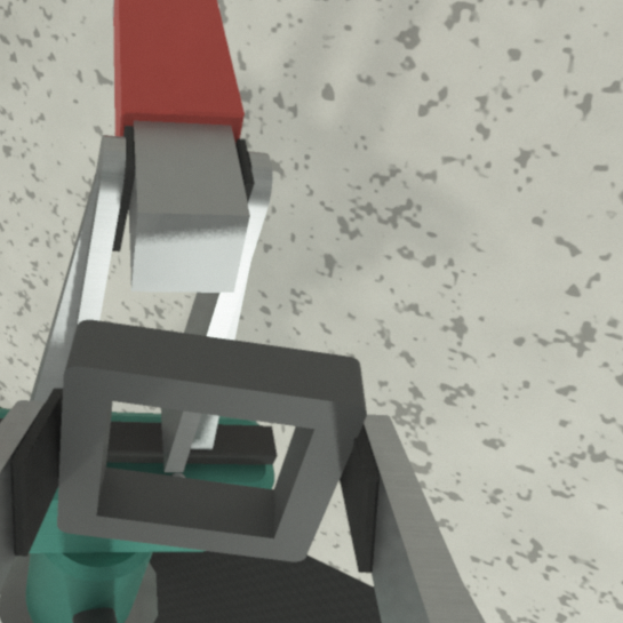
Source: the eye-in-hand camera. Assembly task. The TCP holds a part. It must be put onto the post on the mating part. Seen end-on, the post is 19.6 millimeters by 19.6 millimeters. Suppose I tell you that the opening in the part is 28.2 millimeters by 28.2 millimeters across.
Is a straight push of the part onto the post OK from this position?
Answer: No. Tilt the part's rear end 8.8° to the right and 4.8° away from the viewer, pivoting on its leading end. Shift the part 6.0 mm toward the viewer. Then guide it straight on.
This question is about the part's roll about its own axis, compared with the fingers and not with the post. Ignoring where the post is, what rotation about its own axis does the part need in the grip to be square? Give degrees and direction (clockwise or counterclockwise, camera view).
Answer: 8.5° counterclockwise
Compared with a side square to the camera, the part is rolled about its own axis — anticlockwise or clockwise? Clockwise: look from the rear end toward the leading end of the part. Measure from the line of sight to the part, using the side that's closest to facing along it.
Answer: clockwise
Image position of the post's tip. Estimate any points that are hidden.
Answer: (188, 254)
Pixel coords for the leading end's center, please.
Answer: (202, 426)
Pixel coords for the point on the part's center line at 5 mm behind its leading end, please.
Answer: (199, 453)
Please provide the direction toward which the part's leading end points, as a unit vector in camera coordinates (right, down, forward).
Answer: [0.05, -0.60, 0.80]
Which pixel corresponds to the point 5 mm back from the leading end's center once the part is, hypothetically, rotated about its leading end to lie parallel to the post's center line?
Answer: (205, 454)
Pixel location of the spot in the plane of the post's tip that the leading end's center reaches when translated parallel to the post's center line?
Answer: (186, 278)
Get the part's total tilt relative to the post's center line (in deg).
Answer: 10.0°
